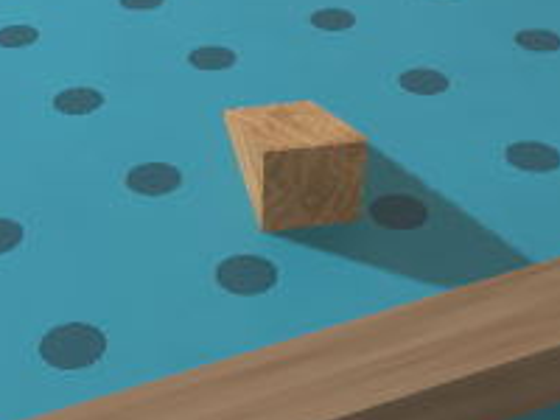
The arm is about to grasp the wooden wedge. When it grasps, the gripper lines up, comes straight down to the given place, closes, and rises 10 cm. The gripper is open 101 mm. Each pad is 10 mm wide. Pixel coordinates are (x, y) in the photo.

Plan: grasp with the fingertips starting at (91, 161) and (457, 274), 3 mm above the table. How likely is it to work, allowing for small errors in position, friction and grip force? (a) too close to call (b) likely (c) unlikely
c
